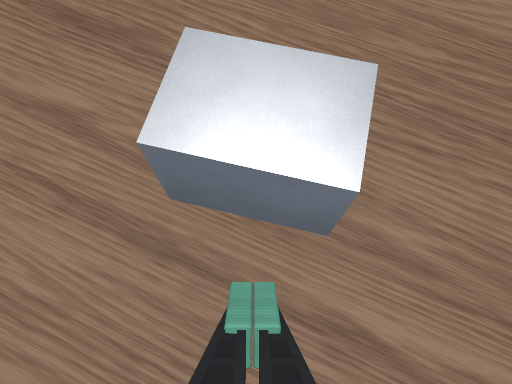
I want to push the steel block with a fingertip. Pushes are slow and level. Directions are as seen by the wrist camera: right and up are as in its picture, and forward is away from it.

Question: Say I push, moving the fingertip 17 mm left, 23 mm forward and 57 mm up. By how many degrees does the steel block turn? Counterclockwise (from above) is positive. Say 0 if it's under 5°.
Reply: -25

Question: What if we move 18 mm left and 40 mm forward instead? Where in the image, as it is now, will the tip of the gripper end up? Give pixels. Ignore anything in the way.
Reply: (210, 270)

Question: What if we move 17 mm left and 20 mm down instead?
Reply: (198, 363)

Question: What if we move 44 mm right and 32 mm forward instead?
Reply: (364, 274)
